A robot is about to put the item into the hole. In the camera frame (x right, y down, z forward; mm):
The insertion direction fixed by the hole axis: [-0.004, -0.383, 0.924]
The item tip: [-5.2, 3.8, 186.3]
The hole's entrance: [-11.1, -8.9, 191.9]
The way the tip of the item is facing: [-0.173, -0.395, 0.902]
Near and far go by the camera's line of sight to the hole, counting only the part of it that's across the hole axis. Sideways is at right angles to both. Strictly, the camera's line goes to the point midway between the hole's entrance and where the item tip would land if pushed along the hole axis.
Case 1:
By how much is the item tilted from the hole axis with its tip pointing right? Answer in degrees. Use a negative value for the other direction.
-10

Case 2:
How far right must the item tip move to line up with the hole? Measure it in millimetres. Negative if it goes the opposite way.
-7

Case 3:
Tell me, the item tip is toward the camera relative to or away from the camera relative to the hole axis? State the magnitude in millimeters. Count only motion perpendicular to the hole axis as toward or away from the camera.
away, 9 mm
